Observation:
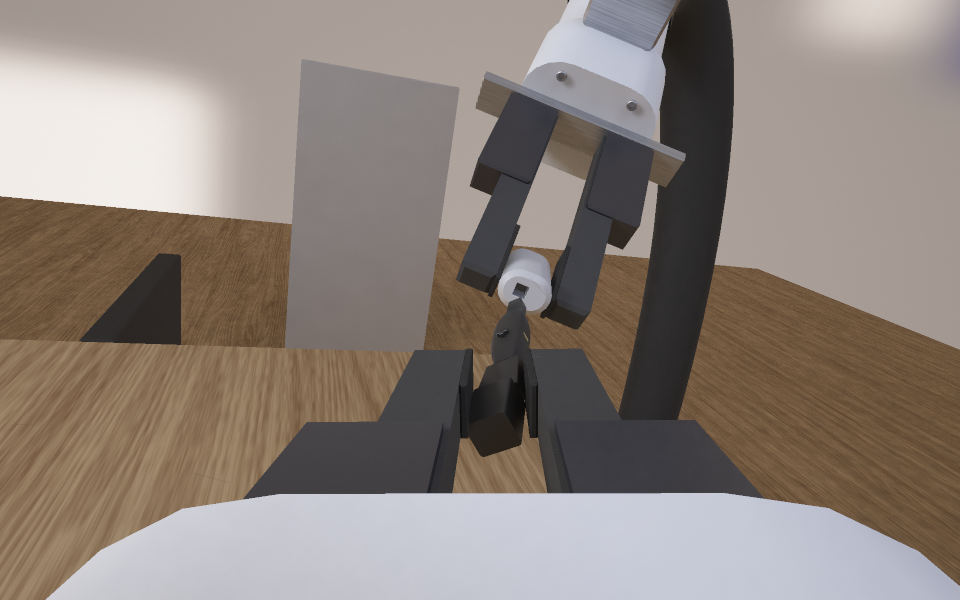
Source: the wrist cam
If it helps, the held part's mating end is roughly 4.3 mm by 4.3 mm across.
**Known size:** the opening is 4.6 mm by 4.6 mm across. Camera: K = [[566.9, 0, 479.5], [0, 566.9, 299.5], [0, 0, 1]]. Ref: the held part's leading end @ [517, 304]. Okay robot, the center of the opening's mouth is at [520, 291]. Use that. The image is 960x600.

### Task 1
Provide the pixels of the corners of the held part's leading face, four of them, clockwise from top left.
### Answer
[509, 301], [520, 296], [526, 307], [514, 312]
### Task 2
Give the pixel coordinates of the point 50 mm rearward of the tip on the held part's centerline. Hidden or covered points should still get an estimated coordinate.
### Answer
[502, 386]
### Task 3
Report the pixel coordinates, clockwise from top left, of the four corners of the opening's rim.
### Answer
[517, 282], [529, 287], [524, 299], [511, 294]
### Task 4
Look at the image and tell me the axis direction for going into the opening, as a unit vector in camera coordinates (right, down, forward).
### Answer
[0.10, -0.28, 0.95]
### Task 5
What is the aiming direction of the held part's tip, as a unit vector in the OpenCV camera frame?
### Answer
[0.14, -0.40, 0.91]
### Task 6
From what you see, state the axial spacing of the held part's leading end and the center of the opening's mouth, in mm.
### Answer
9.9 mm
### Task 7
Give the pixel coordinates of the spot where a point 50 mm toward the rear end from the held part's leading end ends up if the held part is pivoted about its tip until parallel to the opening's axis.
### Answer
[509, 363]
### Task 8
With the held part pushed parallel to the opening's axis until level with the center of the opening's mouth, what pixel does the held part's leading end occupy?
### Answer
[518, 296]
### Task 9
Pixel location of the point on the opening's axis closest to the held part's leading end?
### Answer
[519, 299]
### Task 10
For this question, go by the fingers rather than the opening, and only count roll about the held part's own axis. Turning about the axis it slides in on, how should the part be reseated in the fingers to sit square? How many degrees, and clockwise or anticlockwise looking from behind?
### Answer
25.9 degrees clockwise
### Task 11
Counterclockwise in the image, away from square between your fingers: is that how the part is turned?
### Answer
Yes
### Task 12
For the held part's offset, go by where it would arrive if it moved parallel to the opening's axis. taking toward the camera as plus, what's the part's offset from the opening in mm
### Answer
-2.0 mm
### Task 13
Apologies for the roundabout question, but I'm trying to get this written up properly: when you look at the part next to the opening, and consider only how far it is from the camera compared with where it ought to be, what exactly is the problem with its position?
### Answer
It's too far from the camera
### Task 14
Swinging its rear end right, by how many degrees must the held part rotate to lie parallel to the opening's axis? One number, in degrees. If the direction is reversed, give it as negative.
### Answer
1.2
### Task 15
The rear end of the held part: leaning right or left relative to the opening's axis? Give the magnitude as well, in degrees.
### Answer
Left, 1.2 deg
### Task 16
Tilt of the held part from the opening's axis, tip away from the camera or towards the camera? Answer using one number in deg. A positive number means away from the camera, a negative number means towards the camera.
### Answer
-7.5
